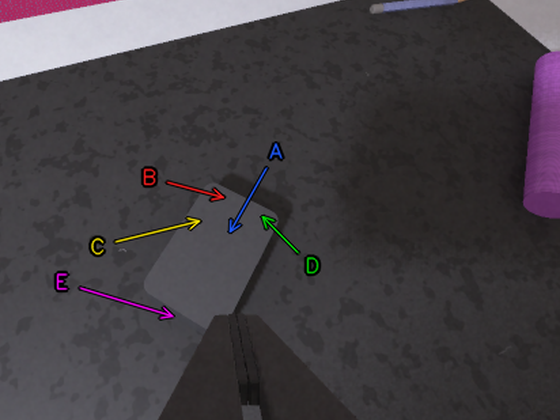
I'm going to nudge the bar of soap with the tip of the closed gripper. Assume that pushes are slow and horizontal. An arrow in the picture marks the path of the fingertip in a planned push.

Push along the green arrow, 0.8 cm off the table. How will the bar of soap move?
It slides, and turns counterclockwise by about 20° (seen from above).
